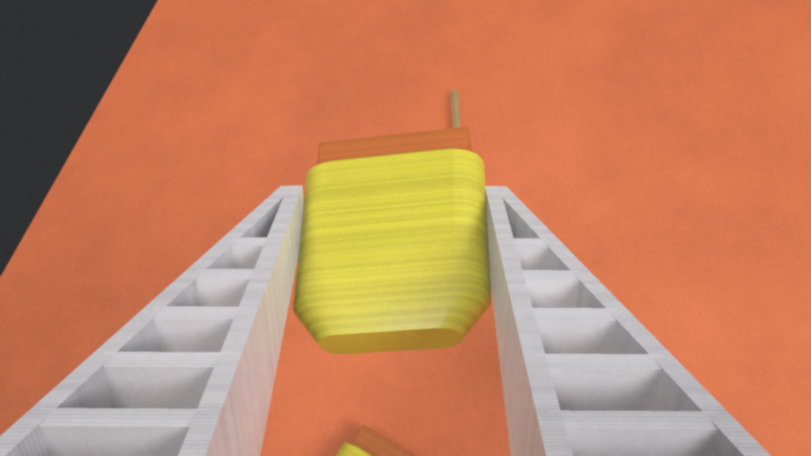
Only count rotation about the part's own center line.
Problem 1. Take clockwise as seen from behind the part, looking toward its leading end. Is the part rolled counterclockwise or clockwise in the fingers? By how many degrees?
counterclockwise, 10°
